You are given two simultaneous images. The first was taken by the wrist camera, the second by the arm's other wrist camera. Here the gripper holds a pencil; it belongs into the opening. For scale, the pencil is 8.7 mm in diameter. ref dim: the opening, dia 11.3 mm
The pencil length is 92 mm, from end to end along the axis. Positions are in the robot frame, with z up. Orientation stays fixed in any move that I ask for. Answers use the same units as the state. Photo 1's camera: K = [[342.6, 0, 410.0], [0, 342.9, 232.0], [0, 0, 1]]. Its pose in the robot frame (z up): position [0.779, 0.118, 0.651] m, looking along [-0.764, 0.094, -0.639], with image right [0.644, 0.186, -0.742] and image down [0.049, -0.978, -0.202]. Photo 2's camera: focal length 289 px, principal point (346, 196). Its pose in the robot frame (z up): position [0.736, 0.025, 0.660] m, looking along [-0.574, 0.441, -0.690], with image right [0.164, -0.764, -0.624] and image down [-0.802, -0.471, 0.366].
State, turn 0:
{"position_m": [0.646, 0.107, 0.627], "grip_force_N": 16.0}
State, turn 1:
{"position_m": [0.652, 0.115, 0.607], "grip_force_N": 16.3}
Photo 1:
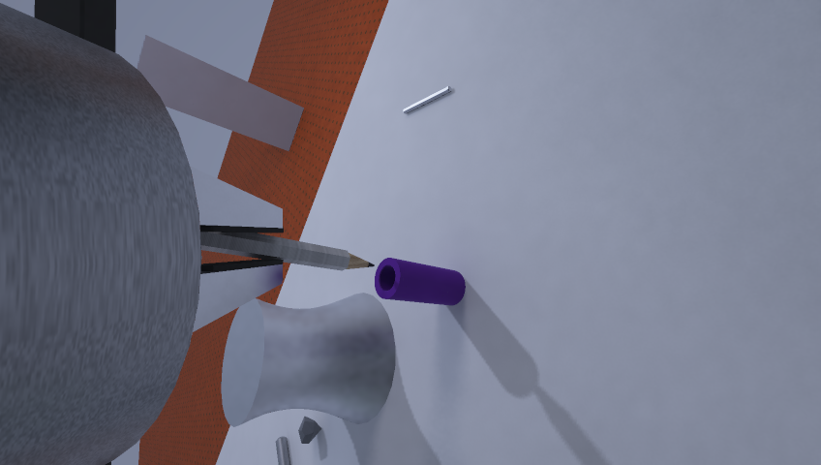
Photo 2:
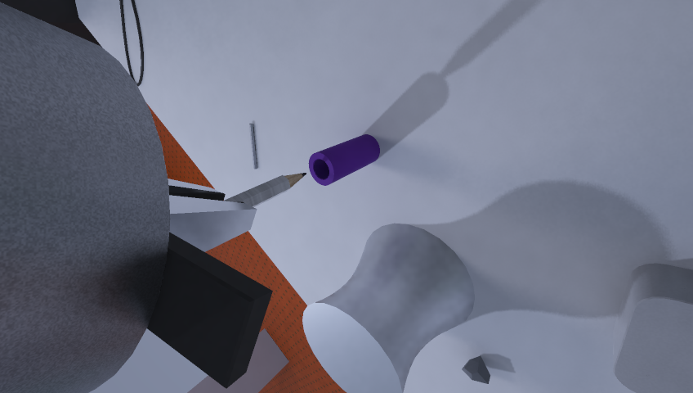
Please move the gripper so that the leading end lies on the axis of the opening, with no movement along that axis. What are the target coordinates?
[0.654, 0.111, 0.607]
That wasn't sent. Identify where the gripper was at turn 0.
[0.646, 0.107, 0.627]
